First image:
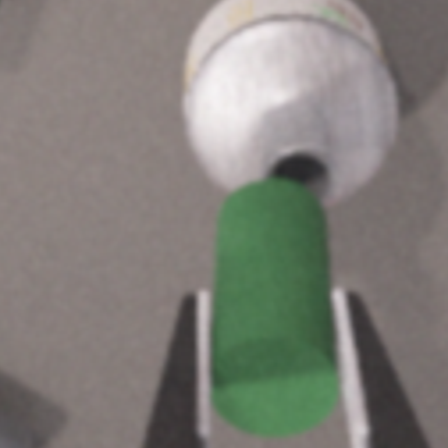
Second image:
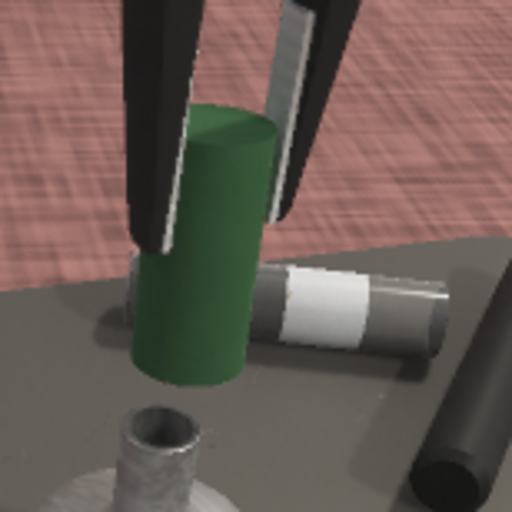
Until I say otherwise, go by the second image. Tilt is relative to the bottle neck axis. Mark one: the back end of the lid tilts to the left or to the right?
left
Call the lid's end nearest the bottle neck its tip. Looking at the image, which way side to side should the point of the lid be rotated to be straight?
Left
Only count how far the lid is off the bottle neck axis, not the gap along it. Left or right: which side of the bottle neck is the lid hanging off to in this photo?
right
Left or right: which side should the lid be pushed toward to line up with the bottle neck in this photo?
left
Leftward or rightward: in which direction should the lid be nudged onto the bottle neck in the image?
Leftward
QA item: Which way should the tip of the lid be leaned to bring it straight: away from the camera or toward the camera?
The tip should be leaned 6° away from the camera.
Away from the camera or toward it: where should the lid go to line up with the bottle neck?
Toward it
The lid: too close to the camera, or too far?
Too far
